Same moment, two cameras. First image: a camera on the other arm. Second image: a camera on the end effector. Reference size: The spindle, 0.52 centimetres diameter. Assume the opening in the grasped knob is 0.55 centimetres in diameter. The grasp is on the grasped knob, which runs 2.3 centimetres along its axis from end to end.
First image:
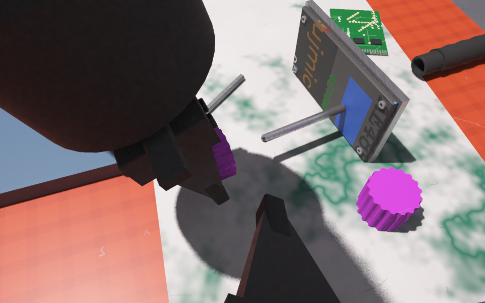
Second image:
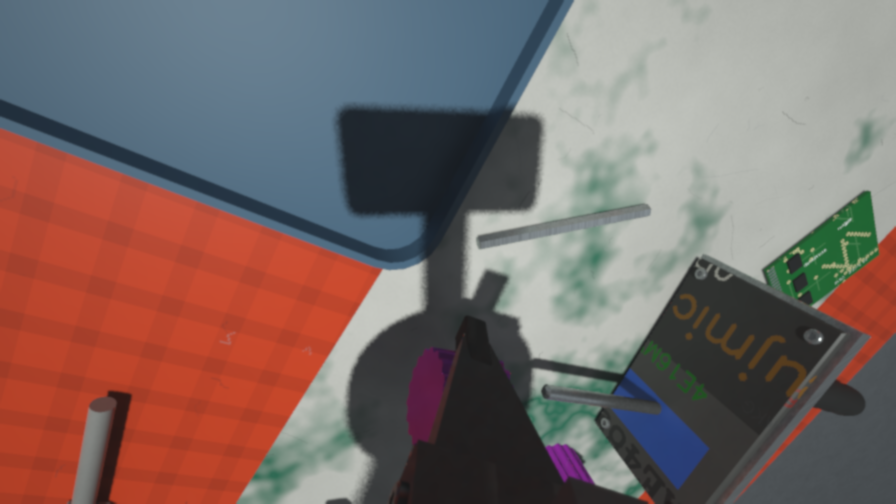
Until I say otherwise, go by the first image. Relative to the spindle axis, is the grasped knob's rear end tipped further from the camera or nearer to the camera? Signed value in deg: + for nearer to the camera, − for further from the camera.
0
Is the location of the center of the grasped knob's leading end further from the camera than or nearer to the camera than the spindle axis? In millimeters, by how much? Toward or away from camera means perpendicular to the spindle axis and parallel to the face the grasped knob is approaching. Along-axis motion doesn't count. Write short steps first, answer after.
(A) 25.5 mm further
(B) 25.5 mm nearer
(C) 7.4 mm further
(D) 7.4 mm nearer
The first image: leading end at (225, 150), spindle at (262, 139)
The second image: leading end at (489, 403), spindle at (543, 391)
Let g be the gap along the axis, d the offset away from the first image's camera, and s the offset downward in the first image
s ≈ -1.6 mm
In the first image it looks 21.3 mm out along the axis: 0.95 g + 0.31 d = 21.3
In the second image it looks 6.3 mm across the axis (down is positive): -0.93 d + 0.35 s = 6.3
Solving: g = 24.8 mm, d = -7.4 mm
So: D
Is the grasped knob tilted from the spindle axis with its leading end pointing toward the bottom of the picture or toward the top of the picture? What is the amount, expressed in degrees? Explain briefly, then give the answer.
Leading end at (225, 150)
10 mm back along its center line: (208, 157)
If it were straight, that would be at (208, 156)
The difference has a component of 0.1 px toward the bottom of the picture
At about 1.81 px/mm, that's 0.1 / 1.81 = 0.1 mm
Its rear end leans asin(0.1 / 10) = 1° that way, so its leading end points toward the top of the picture
So: Up, 1°
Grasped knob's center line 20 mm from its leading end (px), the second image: (433, 396)
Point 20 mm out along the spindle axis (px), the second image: (496, 384)
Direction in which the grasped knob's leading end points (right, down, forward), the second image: [0.90, 0.24, 0.37]
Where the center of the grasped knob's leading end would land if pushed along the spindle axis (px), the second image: (549, 411)
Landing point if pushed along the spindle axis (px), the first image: (264, 135)
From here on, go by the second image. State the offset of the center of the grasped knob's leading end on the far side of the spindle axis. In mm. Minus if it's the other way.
-3.9
